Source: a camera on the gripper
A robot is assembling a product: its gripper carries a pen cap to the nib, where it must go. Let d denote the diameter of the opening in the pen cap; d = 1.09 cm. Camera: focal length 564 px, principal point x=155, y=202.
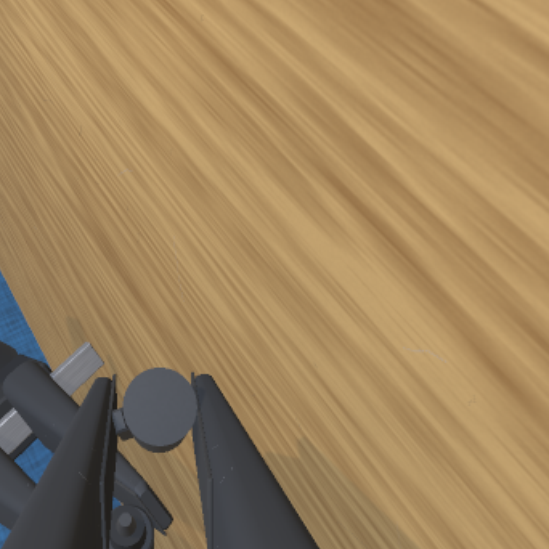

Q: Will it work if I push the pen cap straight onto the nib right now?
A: No. Tilt the pen cap's back end 13 degrees toward the top of the picture, pivoting on its leading end. Shift the pen cap 7.7 mm to the left and 20.9 mm toward the bottom of the picture. Then push it straight on.
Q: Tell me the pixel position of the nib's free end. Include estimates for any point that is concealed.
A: x=125, y=519
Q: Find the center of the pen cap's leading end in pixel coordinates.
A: x=159, y=420
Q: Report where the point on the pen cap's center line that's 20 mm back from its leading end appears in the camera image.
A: x=159, y=412
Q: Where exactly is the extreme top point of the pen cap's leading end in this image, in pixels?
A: x=159, y=390
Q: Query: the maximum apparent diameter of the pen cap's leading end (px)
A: 63
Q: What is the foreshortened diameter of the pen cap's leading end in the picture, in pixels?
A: 59
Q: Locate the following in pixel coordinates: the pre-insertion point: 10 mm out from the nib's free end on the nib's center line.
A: x=123, y=510
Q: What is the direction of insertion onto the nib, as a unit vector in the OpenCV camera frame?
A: [-0.01, 0.63, 0.77]
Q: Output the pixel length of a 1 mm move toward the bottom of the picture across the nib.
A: 5.0
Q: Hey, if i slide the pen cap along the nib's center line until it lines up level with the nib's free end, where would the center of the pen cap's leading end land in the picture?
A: x=159, y=425
